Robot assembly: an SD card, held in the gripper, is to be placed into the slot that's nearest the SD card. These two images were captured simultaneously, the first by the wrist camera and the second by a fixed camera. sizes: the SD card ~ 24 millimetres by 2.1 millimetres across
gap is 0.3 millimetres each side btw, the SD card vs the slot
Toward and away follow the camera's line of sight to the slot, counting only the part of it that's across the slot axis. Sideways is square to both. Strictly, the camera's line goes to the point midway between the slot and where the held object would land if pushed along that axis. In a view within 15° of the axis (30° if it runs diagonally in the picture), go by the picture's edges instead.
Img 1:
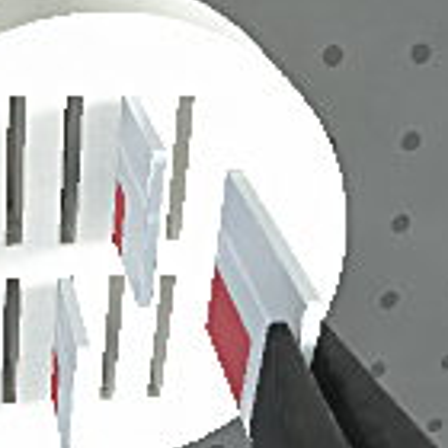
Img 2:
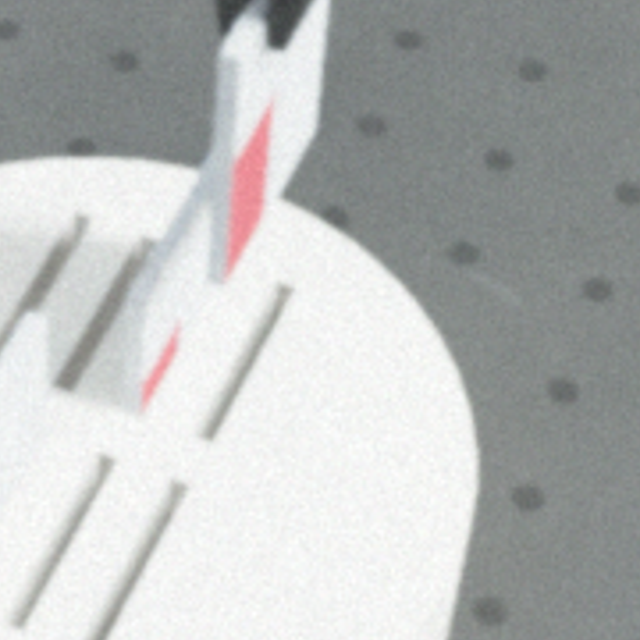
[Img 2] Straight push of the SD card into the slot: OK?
Yes. It's lined up and straight, so guide it straight in.
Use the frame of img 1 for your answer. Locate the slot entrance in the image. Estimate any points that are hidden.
(179,170)
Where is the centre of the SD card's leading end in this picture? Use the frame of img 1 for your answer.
(222,250)
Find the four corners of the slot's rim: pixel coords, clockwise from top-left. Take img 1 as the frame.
(177,94), (195,94), (180,242), (164,242)
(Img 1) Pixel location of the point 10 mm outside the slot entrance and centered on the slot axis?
(195,200)
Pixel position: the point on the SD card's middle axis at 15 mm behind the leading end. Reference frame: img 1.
(253,313)
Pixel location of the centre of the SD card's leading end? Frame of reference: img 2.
(260,205)
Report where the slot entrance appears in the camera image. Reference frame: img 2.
(245,360)
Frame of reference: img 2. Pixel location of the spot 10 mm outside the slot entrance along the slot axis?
(251,300)
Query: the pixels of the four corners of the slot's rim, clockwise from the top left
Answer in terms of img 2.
(276,278), (298,286), (213,445), (191,437)
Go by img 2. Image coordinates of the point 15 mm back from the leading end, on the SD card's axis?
(269,101)
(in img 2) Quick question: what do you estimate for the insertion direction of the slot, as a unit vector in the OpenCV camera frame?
[0.01, 0.60, 0.80]
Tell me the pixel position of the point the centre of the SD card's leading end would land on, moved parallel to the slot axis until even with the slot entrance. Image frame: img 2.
(247,359)
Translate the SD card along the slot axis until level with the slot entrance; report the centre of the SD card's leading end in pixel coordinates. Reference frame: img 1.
(180,169)
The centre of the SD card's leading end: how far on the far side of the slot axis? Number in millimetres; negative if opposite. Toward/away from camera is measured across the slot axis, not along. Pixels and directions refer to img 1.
-0.1
